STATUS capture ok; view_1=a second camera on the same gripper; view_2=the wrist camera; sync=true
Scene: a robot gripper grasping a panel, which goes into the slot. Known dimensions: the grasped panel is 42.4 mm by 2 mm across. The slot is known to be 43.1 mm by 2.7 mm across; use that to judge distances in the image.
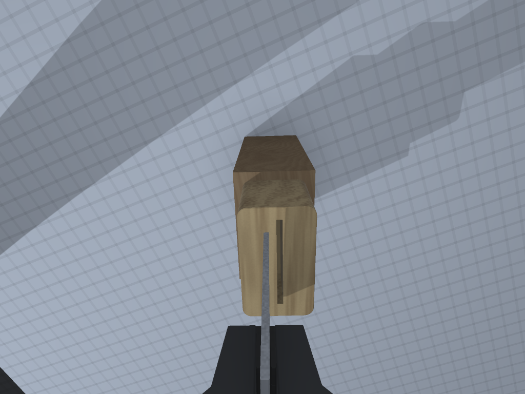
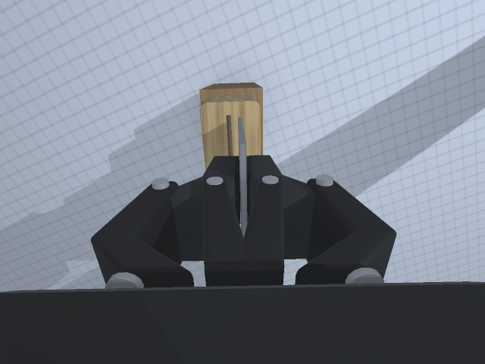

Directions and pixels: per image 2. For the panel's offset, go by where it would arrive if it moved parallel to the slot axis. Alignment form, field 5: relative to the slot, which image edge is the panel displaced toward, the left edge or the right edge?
Right edge
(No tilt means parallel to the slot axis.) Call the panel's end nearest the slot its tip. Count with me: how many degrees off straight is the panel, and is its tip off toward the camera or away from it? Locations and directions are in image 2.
2.1 degrees, away from the camera.
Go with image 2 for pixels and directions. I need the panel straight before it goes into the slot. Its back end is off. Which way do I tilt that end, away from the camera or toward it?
Away from the camera.
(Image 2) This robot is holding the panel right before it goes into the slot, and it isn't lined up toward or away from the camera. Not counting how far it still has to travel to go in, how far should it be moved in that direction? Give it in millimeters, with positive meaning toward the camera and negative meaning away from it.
-0.8 mm
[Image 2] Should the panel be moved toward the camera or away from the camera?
away from the camera
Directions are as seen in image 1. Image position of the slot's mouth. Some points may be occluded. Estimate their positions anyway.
[279, 264]
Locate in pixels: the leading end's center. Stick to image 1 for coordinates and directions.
[266, 277]
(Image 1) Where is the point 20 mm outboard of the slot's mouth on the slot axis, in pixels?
[282, 293]
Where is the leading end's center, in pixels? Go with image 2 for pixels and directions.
[240, 156]
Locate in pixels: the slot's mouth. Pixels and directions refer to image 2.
[230, 152]
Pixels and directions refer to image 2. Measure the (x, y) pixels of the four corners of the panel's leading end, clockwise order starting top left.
[237, 117], [241, 117], [243, 191], [239, 191]
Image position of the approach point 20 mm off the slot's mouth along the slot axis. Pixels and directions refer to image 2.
[229, 164]
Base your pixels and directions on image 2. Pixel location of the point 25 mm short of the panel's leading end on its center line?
[241, 171]
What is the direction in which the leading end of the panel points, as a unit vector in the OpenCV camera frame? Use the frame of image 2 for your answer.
[-0.02, -0.37, 0.93]
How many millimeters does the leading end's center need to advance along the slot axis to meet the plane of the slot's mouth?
8.9 mm
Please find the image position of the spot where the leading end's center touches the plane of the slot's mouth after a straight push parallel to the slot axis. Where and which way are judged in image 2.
[240, 151]
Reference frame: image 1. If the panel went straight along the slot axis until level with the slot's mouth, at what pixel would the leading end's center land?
[266, 265]
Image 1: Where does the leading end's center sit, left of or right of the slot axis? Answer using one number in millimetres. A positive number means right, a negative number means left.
-5.9
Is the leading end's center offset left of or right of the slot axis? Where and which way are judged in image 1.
left
